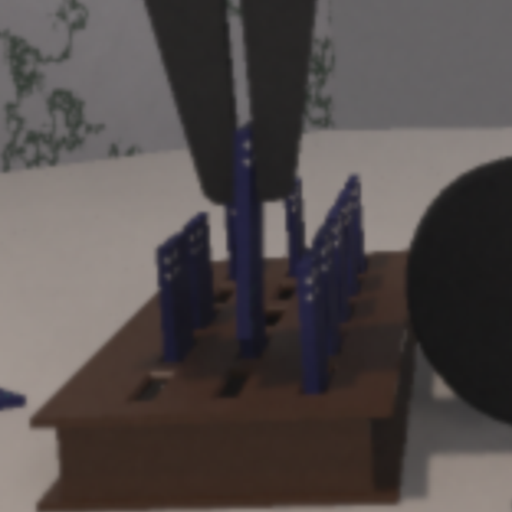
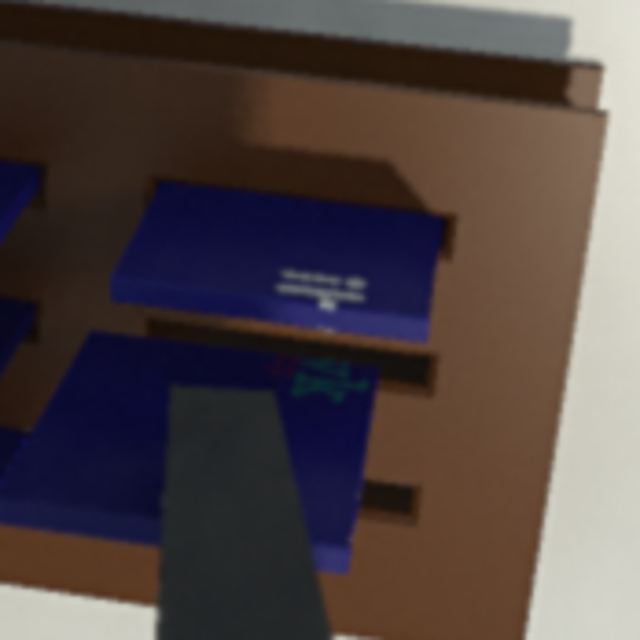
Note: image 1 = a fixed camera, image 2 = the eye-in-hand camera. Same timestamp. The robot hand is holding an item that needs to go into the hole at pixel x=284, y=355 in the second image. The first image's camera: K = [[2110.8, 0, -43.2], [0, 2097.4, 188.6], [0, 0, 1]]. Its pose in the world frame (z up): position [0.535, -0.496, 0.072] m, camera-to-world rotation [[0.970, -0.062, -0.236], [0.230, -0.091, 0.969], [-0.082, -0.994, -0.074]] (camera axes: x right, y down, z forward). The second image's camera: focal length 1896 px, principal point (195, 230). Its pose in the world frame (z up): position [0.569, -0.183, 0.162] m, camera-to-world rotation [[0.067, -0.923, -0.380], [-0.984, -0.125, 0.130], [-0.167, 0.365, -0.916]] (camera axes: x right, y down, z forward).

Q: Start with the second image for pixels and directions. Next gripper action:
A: Tilt the item's tail end 3.7° further from the camera, pivoting on its leading end. Move the item 4.0 mm to the right and 2.2 mm further from the camera. Then guide it straight in.
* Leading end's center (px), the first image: (250, 327)
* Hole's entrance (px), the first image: (233, 382)
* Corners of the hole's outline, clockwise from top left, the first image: (231, 369), (250, 368), (234, 397), (214, 397)
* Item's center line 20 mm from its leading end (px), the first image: (249, 201)
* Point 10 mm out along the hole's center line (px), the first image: (228, 319)
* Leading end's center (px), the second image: (233, 358)
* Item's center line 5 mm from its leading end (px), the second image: (224, 382)
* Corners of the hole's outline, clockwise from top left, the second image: (144, 320), (431, 359), (426, 390), (142, 352)
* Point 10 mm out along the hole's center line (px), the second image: (269, 407)
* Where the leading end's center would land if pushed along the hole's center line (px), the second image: (247, 319)
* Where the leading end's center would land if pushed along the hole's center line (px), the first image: (254, 377)
